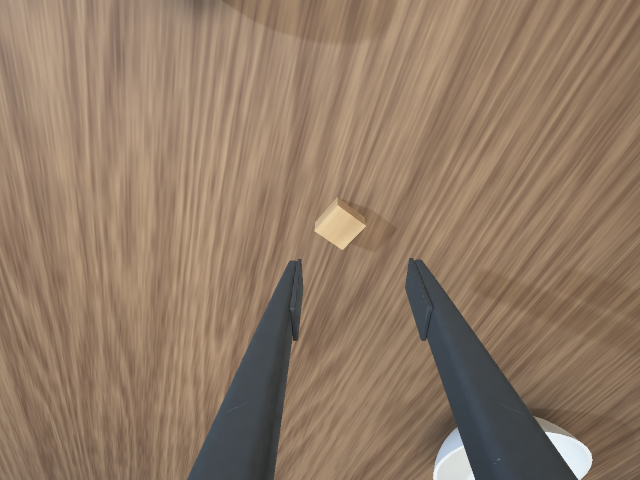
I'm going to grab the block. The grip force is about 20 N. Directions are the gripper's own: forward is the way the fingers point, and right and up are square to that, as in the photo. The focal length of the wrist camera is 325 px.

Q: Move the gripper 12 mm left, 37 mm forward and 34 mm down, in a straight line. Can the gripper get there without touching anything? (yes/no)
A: yes
